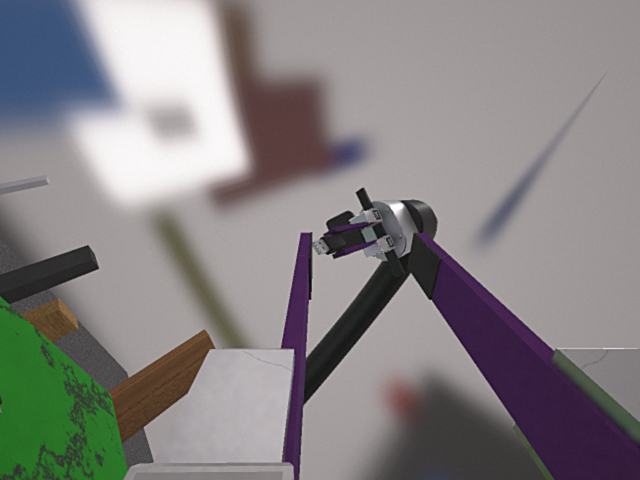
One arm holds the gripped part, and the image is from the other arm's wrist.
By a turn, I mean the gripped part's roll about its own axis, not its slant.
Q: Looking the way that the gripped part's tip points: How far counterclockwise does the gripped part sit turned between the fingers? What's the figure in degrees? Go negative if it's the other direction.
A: -16
